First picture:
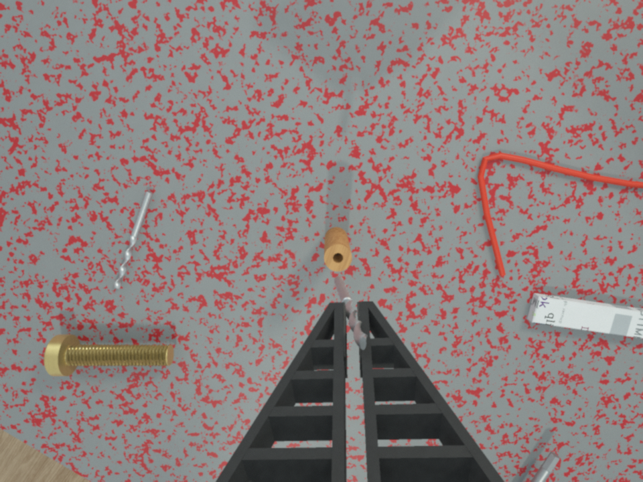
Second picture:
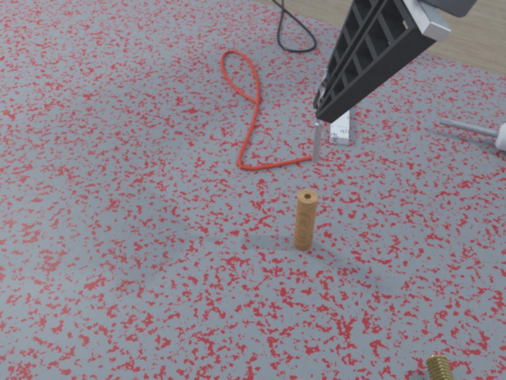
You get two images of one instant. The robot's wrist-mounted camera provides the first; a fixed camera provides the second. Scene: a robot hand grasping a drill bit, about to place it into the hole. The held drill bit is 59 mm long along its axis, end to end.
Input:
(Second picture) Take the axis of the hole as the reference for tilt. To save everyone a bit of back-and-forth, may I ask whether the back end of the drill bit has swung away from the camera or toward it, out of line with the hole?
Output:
Away
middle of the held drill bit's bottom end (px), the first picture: (338, 280)
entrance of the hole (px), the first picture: (338, 258)
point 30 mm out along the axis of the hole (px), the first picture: (339, 276)
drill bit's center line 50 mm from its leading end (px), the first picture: (358, 330)
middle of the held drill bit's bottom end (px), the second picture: (315, 162)
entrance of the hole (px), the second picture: (307, 196)
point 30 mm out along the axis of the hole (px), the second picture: (311, 159)
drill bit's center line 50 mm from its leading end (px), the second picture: (323, 84)
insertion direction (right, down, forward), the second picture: [0.00, 0.73, 0.68]
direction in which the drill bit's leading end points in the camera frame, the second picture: [-0.01, 0.79, 0.61]
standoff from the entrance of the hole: 28 mm
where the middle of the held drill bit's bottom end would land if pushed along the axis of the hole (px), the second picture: (311, 196)
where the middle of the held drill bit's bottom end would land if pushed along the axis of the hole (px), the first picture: (337, 262)
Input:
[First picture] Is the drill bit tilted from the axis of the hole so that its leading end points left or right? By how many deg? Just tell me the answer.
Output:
left, 5.2 degrees
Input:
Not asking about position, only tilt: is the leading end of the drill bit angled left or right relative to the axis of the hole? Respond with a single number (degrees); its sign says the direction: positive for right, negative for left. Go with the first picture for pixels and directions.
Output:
-5.2
